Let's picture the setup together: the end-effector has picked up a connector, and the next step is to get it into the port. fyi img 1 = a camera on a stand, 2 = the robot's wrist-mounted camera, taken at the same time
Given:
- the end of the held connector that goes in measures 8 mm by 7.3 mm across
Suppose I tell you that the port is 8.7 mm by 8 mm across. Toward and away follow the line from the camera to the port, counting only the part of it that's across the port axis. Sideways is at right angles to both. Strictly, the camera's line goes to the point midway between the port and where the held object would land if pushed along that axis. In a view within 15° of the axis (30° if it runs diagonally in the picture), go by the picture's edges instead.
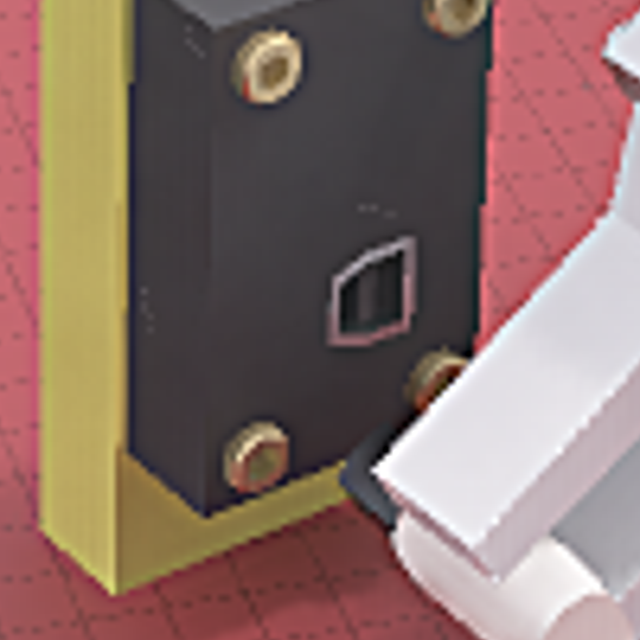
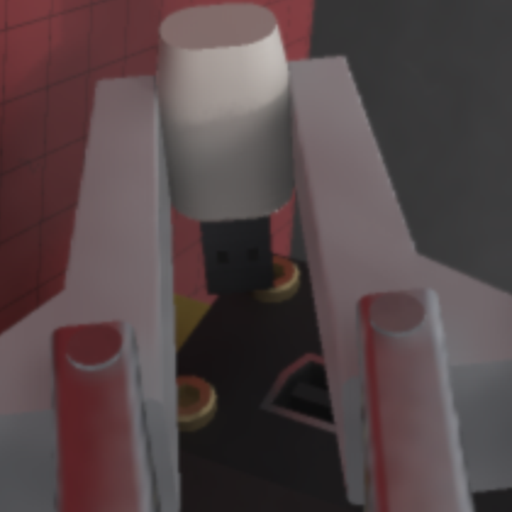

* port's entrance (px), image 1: (371, 297)
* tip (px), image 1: (372, 467)
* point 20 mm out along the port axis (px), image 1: (496, 392)
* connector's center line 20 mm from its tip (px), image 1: (494, 570)
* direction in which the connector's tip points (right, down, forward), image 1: [-0.60, -0.36, 0.71]
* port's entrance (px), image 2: (319, 391)
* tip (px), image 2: (239, 273)
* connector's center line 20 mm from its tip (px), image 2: (227, 135)
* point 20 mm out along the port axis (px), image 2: (311, 258)
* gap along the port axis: 8.8 mm
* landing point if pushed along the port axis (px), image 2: (244, 327)
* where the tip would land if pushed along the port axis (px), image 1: (319, 424)
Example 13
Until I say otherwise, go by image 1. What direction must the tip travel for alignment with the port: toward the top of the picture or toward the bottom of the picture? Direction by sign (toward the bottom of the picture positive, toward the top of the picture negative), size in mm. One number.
-13.0
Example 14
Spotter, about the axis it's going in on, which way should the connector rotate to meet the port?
Clockwise
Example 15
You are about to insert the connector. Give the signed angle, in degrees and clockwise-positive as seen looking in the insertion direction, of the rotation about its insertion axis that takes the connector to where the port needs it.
+31°
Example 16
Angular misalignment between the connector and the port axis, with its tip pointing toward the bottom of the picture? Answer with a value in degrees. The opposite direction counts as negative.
-1
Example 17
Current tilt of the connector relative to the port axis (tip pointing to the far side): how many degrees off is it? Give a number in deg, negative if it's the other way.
1
